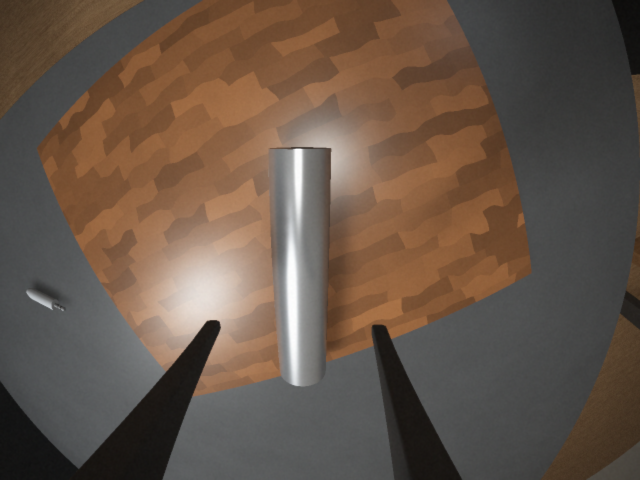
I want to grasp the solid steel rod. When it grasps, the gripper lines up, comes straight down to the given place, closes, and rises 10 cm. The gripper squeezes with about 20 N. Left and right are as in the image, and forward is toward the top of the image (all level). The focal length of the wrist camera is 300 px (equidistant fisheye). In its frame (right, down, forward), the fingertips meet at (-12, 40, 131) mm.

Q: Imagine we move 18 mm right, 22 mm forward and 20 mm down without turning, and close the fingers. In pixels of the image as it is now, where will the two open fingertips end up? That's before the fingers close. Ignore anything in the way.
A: (262, 265) and (406, 266)

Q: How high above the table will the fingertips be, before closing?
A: 27 mm

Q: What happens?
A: A finger catches its edge, and pushes it aside.
